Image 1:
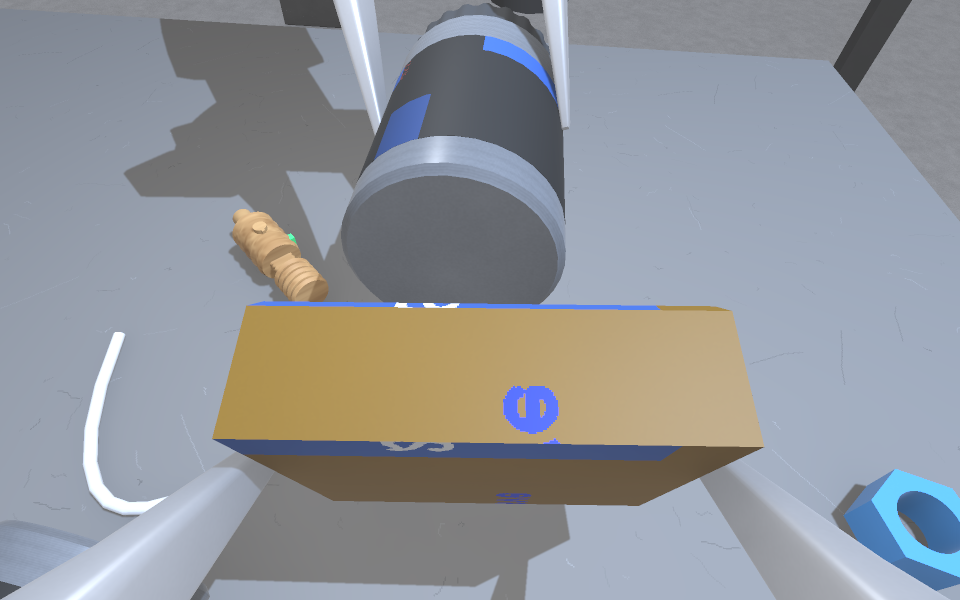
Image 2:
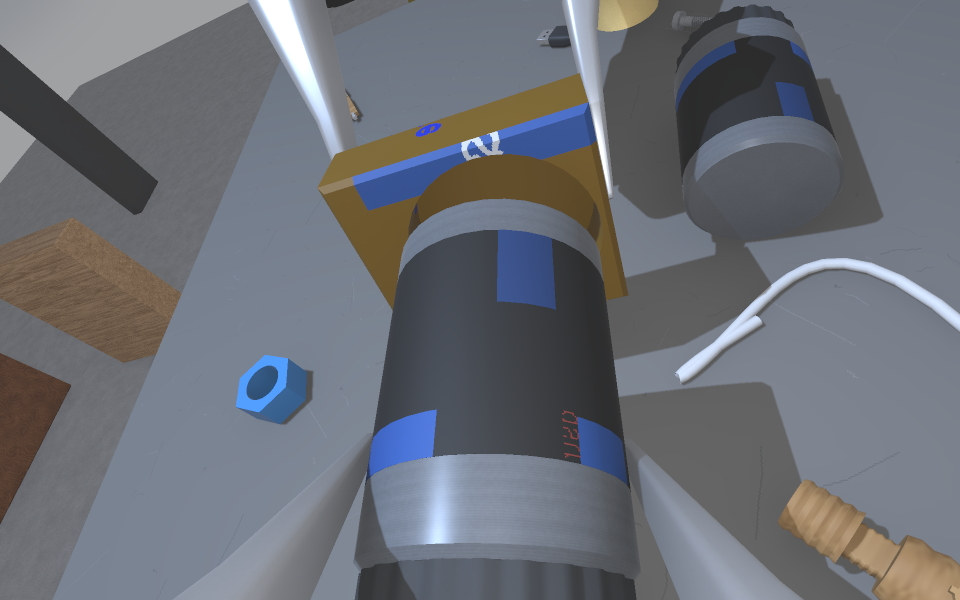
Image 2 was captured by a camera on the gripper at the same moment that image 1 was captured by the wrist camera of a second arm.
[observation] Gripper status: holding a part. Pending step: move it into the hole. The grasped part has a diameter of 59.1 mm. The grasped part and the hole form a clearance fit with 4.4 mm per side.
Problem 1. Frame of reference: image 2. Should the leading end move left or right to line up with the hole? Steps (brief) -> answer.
Leading end at (500, 266), hole at (504, 244)
Gap along the axis ≈ 26.2 mm
Pushed straight in, it lands at (500, 219)
Its miss has a component of 3.9 px left
Scale that way ≈ 2.89 px/mm
Offset = 3.9 / 2.89 = 1.3 mm
Final answer: Right

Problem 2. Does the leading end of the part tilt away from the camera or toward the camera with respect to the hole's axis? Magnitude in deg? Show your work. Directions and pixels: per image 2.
If it were straight, the part would be seen about 38° from end-on
It's seen about 51° from end-on
Its back end leans 51 - 38 = 13° away from the camera, so its leading end points toward the camera
Final answer: Toward, 13°

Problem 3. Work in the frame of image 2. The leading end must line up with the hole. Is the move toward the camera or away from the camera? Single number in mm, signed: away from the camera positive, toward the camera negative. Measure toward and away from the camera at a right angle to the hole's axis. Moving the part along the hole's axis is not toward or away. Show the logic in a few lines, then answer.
Image 2: leading end at (500, 266), hole at (504, 244)
Image 1: leading end at (451, 263), hole at (457, 371)
Let g be the gap along the axis, d the offset away from image 2's camera, and s the offset to the right in image 2
s ≈ -1.4 mm
In image 2 it looks 6.7 mm out along the axis: 0.58 g + 0.81 d + 0.01 s = 6.7
In image 1 it looks 28.1 mm out along the axis: 0.94 g - 0.32 d - 0.13 s = 28.1
Solving: g = 26.1 mm, d = -10.4 mm
Final answer: 10.4
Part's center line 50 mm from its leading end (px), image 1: (470, 153)
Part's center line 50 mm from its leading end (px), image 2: (497, 424)
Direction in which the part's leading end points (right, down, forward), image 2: [0.03, -0.82, 0.58]
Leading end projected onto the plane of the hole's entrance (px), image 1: (447, 356)

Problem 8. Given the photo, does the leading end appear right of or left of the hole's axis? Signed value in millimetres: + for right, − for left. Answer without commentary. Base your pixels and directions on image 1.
-2.6

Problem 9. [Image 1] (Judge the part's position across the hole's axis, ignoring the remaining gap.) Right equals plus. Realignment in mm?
2.6 mm
